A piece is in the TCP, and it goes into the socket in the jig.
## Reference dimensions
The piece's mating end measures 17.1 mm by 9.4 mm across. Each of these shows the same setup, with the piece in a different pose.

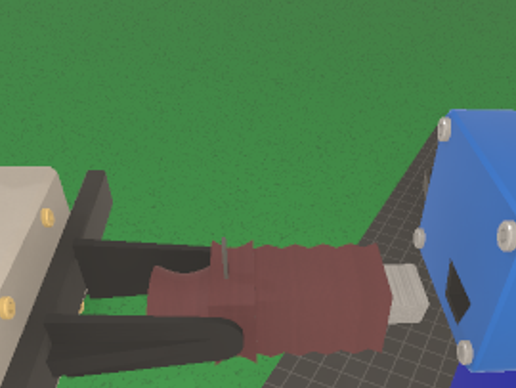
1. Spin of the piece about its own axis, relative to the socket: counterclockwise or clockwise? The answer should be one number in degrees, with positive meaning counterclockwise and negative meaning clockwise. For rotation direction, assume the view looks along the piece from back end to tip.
0

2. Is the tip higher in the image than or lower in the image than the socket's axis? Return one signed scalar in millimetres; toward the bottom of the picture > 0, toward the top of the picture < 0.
0.0

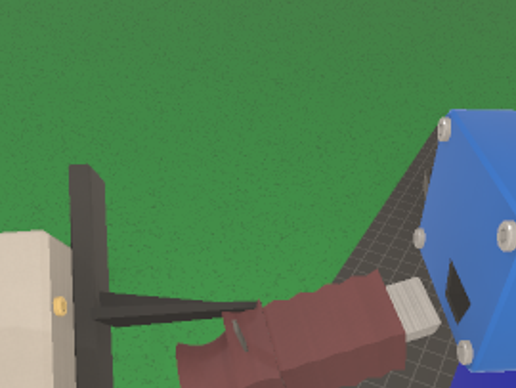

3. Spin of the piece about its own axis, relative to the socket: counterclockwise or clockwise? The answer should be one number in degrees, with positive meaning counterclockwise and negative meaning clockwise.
-11

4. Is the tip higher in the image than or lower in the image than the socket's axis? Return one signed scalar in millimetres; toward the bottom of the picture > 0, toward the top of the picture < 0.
3.5

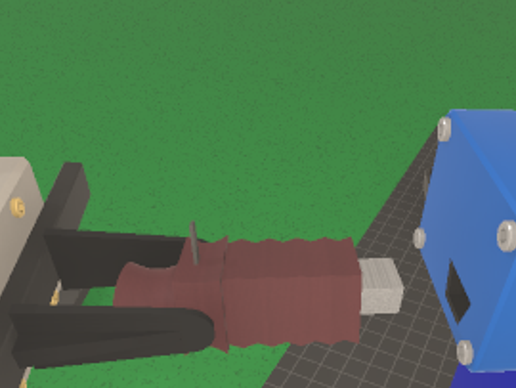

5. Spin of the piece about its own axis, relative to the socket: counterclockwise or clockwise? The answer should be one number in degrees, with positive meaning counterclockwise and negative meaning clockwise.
12

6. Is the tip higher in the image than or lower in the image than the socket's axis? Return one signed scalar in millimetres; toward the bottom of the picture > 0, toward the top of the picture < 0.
-2.6

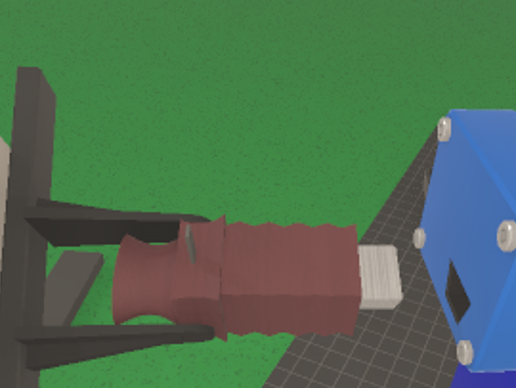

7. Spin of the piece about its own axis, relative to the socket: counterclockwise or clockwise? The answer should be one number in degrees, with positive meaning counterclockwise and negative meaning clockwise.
-15

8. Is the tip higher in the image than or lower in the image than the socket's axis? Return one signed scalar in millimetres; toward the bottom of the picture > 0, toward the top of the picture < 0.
-4.2

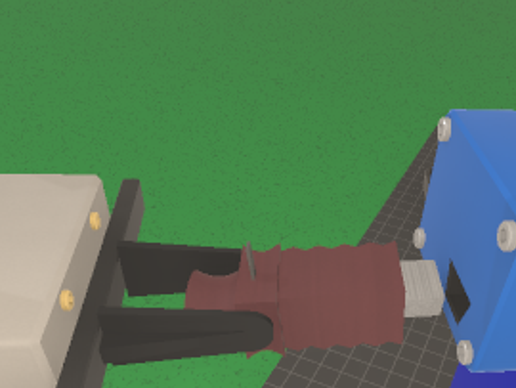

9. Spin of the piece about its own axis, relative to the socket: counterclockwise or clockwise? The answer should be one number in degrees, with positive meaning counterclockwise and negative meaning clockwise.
1

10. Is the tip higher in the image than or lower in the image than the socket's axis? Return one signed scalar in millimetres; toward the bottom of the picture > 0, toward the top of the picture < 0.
-1.6

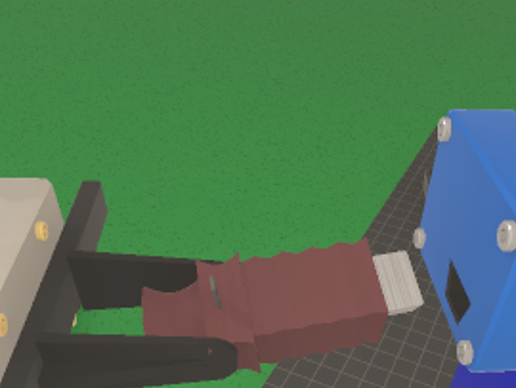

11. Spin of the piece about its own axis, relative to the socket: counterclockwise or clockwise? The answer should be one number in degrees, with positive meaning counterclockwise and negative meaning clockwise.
-20

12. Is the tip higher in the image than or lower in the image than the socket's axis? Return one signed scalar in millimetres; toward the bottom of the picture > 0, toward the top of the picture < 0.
-3.2
